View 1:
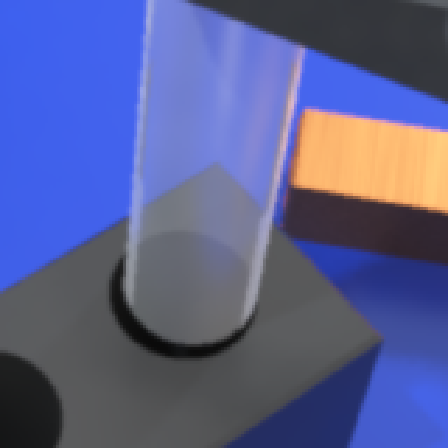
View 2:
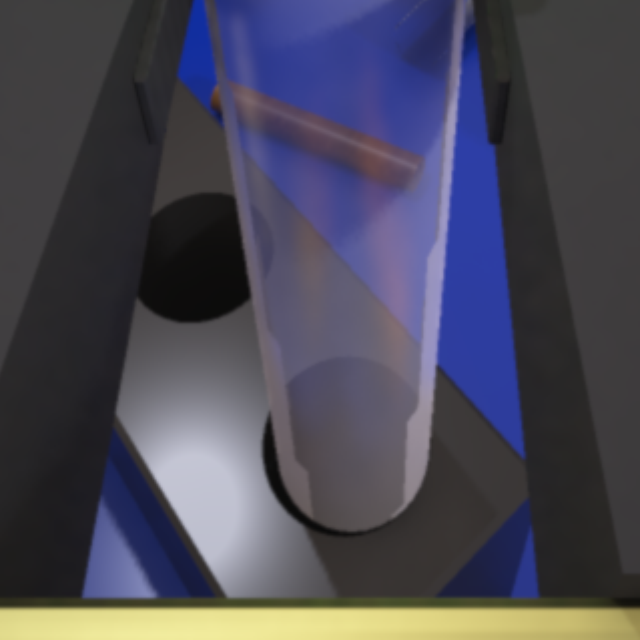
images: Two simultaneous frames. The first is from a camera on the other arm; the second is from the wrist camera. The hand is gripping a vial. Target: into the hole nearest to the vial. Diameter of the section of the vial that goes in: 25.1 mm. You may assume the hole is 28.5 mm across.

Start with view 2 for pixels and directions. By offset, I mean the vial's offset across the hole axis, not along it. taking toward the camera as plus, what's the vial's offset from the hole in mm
+1 mm
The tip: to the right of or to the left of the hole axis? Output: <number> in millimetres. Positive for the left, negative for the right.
-1
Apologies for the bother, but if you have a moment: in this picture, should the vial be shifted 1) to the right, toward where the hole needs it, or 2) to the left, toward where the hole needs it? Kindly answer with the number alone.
2
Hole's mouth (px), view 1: (183, 294)
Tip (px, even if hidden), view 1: (190, 289)
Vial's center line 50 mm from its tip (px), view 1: (211, 136)
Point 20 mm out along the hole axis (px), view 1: (190, 237)
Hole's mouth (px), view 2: (346, 440)
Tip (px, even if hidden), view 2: (353, 448)
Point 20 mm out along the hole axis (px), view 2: (343, 385)
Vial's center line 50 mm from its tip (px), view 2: (347, 290)
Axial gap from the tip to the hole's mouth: 0 mm
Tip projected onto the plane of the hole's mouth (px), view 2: (353, 448)
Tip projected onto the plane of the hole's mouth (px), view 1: (190, 289)
